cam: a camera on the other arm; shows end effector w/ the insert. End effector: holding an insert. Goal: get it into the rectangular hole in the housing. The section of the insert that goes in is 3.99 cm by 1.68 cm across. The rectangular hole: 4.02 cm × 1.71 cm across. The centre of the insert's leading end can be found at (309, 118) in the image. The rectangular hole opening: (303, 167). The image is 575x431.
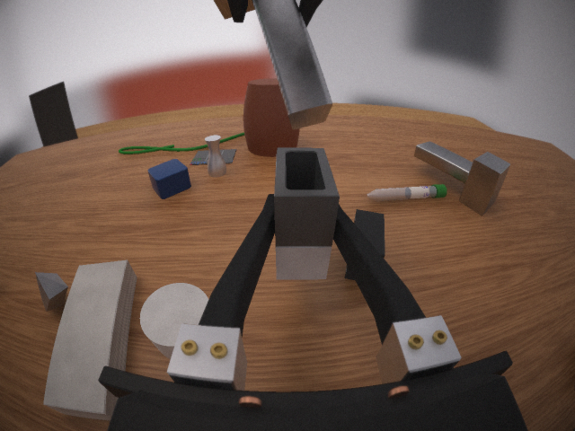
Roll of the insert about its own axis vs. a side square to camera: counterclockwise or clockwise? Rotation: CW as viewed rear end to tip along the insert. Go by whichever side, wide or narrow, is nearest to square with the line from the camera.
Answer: counterclockwise
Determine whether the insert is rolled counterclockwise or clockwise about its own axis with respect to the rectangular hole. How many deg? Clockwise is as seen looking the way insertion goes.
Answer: clockwise, 1°
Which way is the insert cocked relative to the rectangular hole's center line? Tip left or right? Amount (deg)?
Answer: right, 18°
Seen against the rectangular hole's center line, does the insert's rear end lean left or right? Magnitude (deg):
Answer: left, 18°
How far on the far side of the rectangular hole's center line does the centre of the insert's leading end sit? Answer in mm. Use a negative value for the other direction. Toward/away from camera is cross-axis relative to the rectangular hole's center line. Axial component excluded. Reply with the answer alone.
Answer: -5.9
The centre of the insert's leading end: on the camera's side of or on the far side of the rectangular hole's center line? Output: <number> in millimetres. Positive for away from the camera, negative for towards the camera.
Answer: -5.9
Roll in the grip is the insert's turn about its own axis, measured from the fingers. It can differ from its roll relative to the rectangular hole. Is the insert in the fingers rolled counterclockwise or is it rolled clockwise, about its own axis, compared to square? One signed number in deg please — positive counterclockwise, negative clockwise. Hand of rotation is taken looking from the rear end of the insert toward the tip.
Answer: -10
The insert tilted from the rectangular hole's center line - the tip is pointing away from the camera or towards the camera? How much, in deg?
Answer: towards, 27°
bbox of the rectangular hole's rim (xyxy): [285, 150, 326, 189]
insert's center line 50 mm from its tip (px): (278, 22)
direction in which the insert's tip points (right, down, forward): [0.27, 0.95, 0.13]
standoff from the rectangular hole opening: 26.8 mm
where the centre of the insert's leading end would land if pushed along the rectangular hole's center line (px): (307, 173)
